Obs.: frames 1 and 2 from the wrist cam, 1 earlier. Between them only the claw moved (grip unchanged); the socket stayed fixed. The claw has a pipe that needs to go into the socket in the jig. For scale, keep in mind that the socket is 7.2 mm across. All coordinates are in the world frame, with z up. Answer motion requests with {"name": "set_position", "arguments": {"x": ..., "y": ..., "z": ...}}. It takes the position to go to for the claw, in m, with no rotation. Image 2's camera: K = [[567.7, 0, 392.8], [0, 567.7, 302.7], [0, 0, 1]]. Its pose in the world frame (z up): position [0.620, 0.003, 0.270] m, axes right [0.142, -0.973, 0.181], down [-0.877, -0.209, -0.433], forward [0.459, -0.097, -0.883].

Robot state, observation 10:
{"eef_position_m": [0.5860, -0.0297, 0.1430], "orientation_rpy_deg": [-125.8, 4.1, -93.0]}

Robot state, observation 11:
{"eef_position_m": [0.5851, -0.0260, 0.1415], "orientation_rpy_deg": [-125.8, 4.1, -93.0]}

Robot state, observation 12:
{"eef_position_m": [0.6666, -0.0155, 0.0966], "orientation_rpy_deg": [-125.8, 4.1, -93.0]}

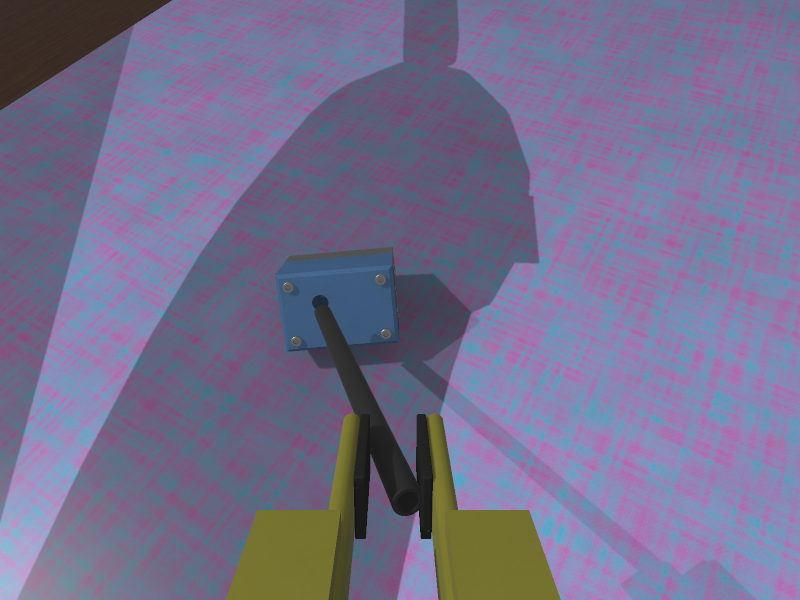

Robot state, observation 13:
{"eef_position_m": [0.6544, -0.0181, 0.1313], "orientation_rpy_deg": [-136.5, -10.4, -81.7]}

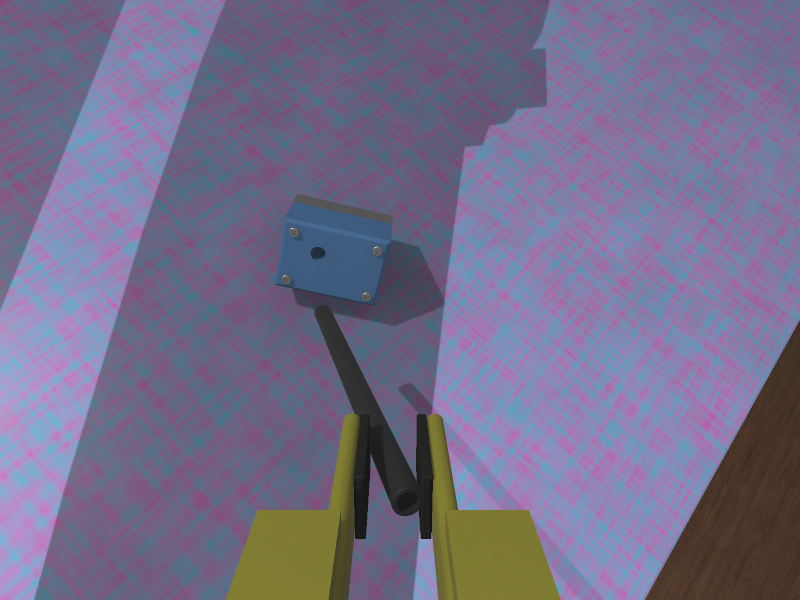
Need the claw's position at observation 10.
[0.5860, -0.0297, 0.1430]
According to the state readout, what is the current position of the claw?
[0.6544, -0.0181, 0.1313]
